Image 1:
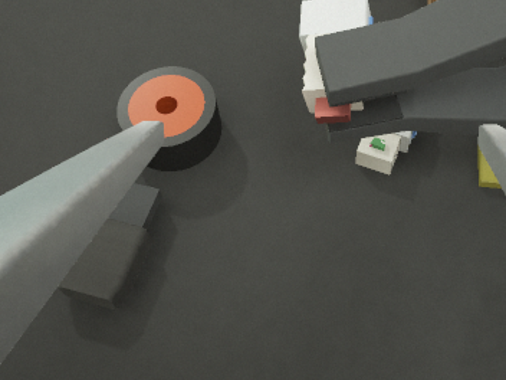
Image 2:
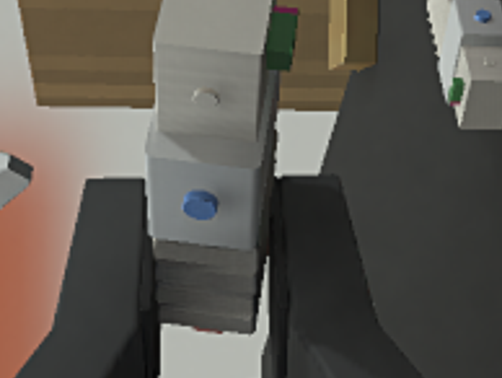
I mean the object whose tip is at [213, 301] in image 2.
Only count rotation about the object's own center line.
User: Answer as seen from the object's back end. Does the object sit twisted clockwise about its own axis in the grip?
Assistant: Yes
